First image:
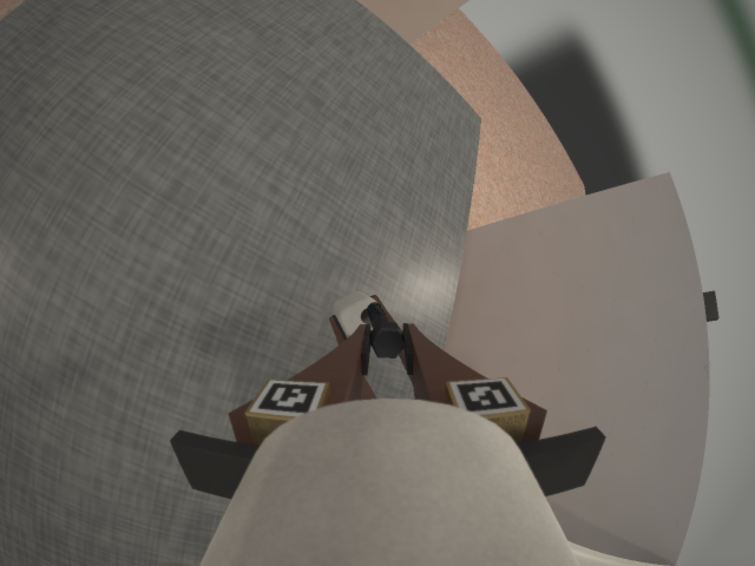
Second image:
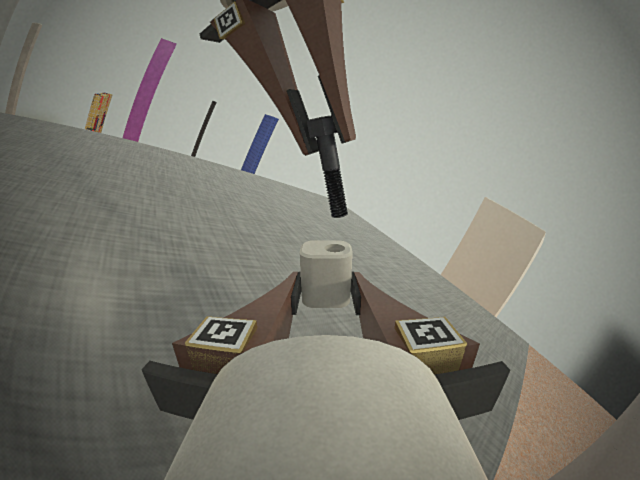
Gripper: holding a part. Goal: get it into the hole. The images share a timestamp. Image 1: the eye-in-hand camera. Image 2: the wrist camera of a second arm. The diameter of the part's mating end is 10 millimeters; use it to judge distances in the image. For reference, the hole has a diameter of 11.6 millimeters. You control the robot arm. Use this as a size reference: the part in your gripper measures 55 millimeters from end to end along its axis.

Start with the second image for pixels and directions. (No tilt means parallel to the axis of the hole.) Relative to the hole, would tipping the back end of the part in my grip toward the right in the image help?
Yes

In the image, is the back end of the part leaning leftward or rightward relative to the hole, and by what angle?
Leftward, 11°

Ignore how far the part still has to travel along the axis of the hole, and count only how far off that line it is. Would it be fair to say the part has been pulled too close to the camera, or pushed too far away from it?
pushed
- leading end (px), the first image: [374, 309]
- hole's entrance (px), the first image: [368, 316]
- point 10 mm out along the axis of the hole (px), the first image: [372, 319]
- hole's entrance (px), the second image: [334, 247]
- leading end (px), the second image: [339, 215]
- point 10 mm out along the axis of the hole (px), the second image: [335, 231]
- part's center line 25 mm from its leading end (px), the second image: [331, 171]
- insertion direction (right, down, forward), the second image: [0.00, 0.94, 0.35]
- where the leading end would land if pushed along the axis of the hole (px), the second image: [339, 242]
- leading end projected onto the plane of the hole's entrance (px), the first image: [367, 304]
